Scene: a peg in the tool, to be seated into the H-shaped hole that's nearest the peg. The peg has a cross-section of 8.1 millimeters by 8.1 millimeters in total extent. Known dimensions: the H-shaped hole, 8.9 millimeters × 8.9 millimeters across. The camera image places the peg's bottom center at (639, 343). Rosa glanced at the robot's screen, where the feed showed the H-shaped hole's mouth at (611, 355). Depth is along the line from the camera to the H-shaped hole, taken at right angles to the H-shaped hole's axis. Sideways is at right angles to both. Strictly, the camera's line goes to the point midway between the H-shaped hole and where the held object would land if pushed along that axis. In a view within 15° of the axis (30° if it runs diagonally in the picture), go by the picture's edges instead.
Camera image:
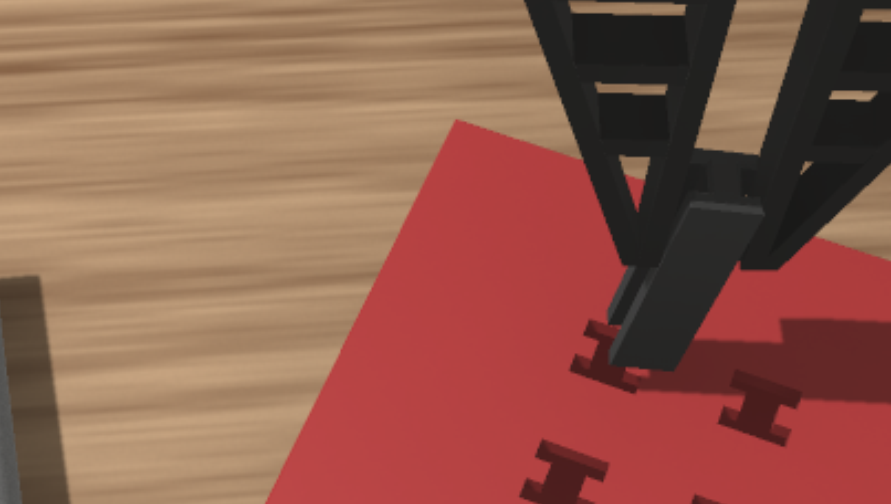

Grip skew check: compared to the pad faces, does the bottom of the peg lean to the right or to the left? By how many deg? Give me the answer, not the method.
7° left
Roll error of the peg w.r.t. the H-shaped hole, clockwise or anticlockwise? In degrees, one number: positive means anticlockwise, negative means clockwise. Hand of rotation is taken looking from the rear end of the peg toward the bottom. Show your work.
Across its bottom, its midline runs from (611, 340) to (666, 345)
Matched to the H-shaped hole, that would run from (612, 332) to (665, 353)
So it's rolled about 20° anticlockwise
Answer: +20
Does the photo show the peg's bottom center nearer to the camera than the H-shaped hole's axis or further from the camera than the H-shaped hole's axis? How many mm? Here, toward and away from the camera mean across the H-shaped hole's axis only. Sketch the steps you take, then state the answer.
Bottom at (639, 343), H-shaped hole at (611, 355)
Gap along the axis ≈ 4.9 mm
Pushed straight in, it lands at (631, 364)
Its miss has a component of 1.6 px nearer to the camera
Scale that way ≈ 6.43 px/mm
Offset = 1.6 / 6.43 = 0.2 mm
Answer: 0.2 mm nearer
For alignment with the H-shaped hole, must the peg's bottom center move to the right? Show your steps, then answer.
Bottom at (639, 343), H-shaped hole at (611, 355)
Gap along the axis ≈ 4.9 mm
Pushed straight in, it lands at (631, 364)
Its miss has a component of 21.4 px to the right
Scale that way ≈ 7.89 px/mm
Offset = 21.4 / 7.89 = 2.7 mm
Answer: No
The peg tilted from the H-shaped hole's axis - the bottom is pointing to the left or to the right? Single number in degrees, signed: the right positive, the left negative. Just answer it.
-5
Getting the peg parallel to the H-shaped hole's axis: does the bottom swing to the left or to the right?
Right
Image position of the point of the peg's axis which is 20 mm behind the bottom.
(686, 252)
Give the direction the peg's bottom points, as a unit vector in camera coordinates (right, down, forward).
[-0.12, 0.50, 0.86]
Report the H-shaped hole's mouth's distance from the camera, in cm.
20.1 cm
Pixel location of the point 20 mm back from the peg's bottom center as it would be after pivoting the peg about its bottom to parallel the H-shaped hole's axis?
(671, 247)
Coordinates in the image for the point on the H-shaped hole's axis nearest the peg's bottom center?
(618, 334)
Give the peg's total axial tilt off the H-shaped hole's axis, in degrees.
5
